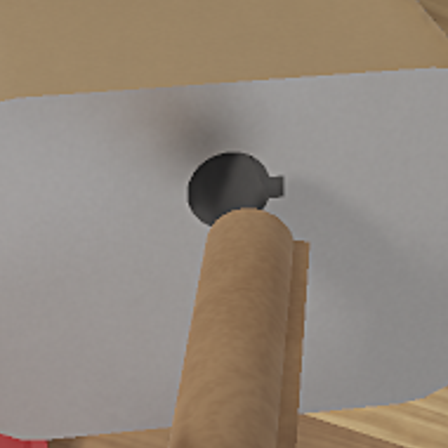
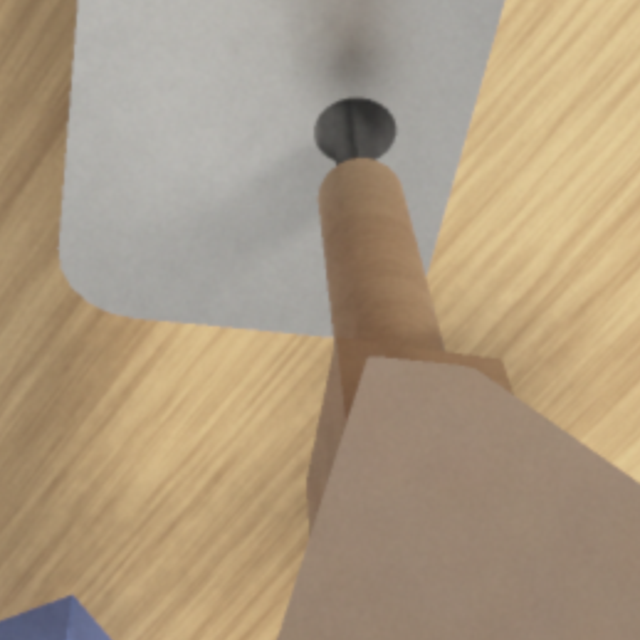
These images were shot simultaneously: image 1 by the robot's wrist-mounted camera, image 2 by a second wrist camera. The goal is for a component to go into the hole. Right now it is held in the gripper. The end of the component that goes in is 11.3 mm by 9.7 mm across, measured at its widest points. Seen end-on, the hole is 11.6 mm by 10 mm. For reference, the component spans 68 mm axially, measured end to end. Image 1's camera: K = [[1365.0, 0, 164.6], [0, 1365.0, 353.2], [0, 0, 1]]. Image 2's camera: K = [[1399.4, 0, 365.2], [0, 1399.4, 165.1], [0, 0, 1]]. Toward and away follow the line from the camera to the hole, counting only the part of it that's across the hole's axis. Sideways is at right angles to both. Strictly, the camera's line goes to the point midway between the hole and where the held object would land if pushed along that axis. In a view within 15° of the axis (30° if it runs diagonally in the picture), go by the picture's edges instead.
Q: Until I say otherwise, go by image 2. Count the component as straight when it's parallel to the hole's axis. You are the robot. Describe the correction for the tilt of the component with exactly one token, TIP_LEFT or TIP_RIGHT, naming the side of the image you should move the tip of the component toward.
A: TIP_RIGHT

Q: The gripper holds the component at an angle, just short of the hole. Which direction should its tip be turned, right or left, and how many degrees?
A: Right, 2 degrees

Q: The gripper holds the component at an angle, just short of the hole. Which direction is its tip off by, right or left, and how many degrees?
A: Left, 2 degrees

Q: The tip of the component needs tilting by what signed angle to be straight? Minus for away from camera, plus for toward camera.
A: +15°

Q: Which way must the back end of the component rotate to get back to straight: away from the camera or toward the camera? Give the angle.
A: Away from the camera, 15°
